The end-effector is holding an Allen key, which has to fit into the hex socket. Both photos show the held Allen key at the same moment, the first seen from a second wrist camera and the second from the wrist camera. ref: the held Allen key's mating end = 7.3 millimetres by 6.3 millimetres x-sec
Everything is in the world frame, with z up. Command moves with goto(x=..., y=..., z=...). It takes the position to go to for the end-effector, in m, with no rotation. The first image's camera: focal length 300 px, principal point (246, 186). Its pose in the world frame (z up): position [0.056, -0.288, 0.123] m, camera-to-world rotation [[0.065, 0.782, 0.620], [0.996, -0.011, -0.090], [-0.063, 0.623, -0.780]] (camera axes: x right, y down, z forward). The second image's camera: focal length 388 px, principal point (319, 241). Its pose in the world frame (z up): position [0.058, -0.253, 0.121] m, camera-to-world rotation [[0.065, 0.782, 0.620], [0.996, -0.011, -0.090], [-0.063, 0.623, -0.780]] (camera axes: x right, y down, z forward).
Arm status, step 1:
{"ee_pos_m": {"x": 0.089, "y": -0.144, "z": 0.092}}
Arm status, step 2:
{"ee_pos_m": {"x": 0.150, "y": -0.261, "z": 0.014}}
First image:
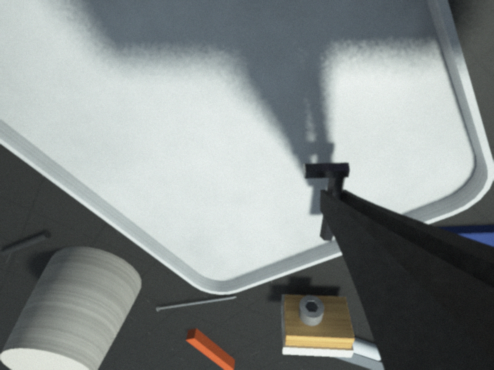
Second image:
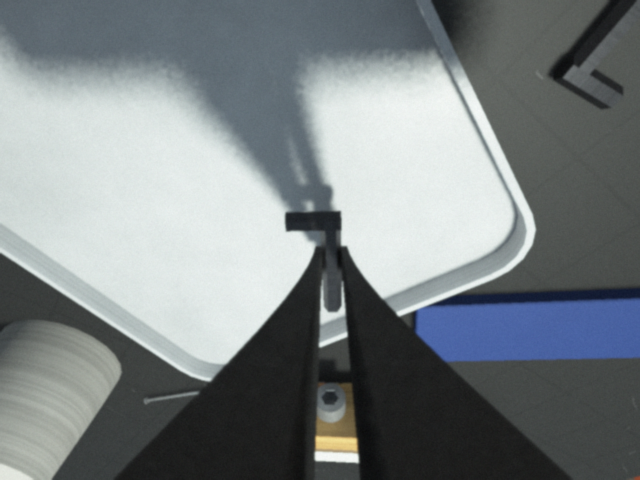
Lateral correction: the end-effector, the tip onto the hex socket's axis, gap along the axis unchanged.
goto(x=0.150, y=-0.263, z=0.018)
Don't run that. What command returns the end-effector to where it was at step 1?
goto(x=0.089, y=-0.144, z=0.092)
